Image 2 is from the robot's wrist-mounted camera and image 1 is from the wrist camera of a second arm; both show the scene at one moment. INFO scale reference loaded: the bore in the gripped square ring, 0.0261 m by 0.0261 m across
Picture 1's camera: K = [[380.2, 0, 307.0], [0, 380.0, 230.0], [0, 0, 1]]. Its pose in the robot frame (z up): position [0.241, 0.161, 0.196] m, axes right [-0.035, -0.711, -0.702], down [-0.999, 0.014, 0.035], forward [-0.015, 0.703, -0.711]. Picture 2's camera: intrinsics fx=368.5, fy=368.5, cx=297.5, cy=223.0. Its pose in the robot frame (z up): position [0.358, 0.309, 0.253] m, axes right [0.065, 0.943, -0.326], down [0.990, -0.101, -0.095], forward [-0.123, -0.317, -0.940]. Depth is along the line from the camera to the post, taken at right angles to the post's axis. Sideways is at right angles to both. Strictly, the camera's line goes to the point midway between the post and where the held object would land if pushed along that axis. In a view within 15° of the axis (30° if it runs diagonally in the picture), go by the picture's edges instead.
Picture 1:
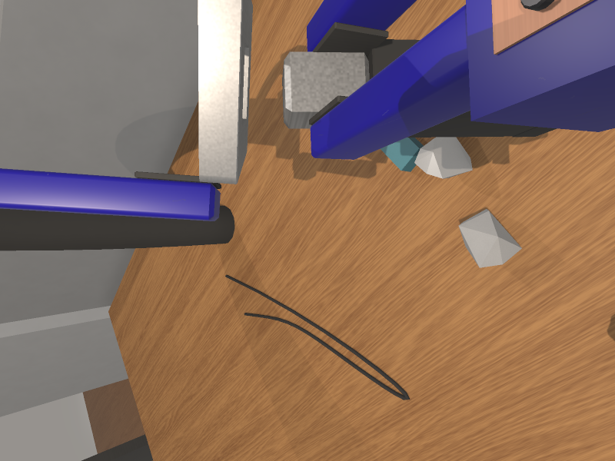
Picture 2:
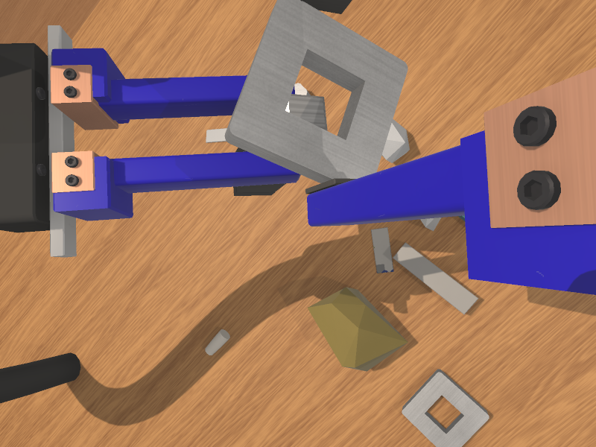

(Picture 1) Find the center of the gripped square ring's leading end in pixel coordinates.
(245, 85)
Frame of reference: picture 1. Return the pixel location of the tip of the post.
(283, 92)
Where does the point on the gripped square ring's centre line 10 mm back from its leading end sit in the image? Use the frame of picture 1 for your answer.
(217, 82)
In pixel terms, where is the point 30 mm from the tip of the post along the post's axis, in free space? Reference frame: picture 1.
(200, 92)
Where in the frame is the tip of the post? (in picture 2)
(307, 114)
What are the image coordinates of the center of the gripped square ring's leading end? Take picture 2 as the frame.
(315, 105)
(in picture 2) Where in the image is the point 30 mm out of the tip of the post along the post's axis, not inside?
(336, 81)
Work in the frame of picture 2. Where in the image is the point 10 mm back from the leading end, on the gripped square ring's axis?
(325, 96)
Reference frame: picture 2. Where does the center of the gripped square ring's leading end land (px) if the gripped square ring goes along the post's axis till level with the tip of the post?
(303, 119)
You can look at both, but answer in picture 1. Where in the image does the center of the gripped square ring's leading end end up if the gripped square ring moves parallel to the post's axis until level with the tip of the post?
(283, 85)
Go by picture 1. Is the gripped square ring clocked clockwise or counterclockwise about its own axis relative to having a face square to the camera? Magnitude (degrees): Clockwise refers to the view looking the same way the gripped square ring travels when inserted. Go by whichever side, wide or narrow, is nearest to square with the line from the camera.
Clockwise, 2 deg
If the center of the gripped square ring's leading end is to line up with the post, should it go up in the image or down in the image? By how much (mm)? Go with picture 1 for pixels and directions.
Down, 2.6 mm
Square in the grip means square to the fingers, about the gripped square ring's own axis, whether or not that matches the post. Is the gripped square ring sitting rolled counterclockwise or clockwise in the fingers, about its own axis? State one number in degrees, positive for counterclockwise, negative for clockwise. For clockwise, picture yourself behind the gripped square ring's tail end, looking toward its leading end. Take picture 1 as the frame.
-22
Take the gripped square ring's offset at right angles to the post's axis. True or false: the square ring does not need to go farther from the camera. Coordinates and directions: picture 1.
False
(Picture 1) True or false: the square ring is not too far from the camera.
True
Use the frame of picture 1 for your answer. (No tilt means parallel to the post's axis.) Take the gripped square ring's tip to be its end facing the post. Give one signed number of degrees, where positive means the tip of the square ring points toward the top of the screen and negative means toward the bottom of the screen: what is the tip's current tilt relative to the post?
-5
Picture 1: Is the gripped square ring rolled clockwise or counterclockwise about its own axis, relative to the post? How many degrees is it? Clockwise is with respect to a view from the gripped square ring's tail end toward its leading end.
Clockwise, 23 deg
